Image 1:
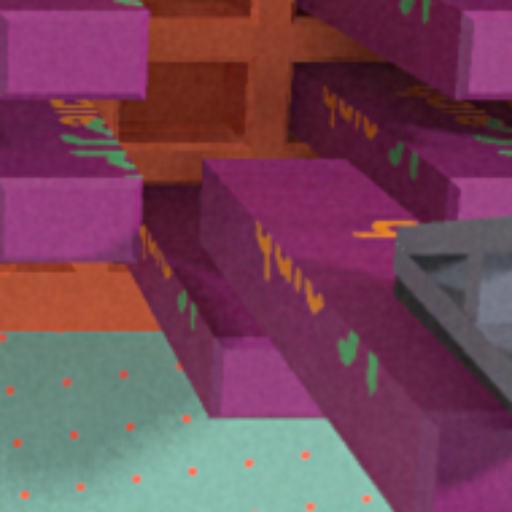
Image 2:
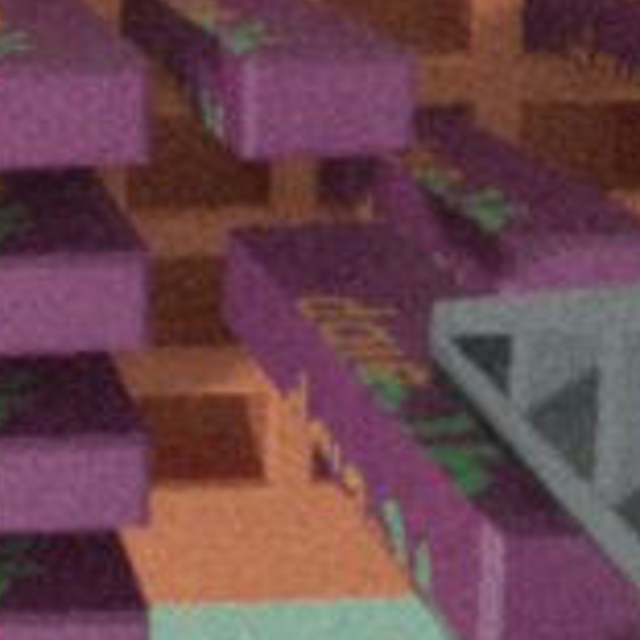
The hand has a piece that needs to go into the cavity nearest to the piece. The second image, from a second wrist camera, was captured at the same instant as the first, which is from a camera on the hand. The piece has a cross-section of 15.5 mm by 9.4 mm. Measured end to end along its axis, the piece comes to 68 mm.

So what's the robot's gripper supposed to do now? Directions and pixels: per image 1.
It's lined up and straight, so push it straight in.

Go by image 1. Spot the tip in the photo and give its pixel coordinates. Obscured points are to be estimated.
[268, 197]

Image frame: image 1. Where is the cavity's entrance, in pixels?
[184, 103]

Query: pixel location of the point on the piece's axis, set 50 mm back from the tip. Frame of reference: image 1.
[437, 377]

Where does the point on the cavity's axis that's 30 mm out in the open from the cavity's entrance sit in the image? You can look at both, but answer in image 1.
[238, 161]

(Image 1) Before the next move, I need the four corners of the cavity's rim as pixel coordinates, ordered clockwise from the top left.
[122, 62], [250, 62], [245, 144], [119, 144]

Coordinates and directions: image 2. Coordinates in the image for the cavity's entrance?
[200, 163]

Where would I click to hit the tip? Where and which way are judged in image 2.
[303, 268]

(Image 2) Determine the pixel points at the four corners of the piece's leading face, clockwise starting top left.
[234, 233], [374, 228], [372, 302], [233, 307]

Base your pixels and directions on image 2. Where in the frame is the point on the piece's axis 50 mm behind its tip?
[501, 474]

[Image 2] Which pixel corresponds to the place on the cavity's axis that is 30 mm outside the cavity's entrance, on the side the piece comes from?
[262, 228]

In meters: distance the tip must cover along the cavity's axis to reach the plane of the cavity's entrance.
0.0447 m

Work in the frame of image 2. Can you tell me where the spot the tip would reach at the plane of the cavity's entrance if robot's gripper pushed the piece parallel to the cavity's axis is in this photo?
[202, 163]

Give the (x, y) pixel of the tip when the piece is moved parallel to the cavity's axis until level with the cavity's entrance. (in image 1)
[182, 103]
